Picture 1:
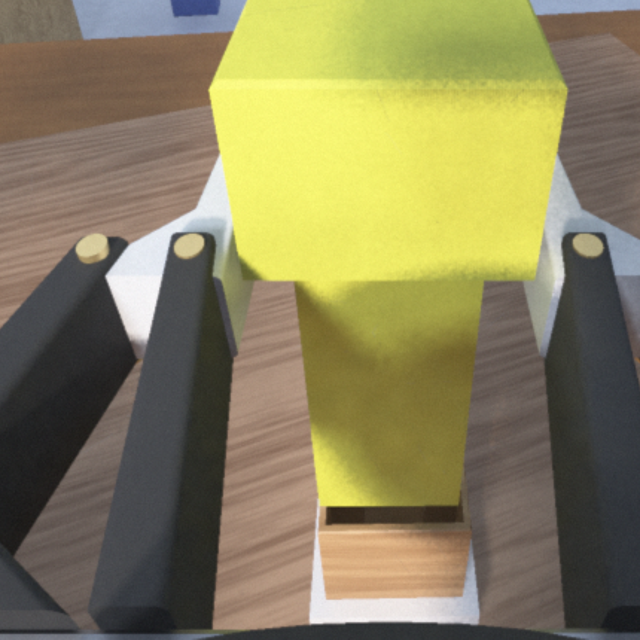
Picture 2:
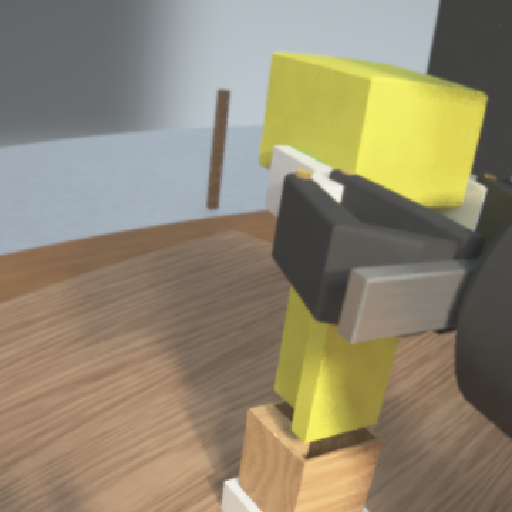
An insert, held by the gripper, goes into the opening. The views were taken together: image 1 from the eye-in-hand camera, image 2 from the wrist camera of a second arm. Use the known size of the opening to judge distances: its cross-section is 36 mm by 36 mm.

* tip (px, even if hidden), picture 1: (389, 438)
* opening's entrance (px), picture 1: (393, 452)
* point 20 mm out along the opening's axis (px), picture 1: (393, 411)
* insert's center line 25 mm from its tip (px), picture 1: (388, 384)
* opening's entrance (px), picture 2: (315, 423)
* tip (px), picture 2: (315, 410)
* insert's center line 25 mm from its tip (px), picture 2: (326, 356)
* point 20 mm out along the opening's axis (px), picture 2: (324, 381)
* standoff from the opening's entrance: 6.2 mm
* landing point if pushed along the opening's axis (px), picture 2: (312, 423)
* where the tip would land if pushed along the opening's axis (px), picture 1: (389, 450)
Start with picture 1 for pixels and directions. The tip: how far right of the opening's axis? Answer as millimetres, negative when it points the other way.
-1.2
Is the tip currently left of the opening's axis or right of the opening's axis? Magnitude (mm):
1.2 mm left
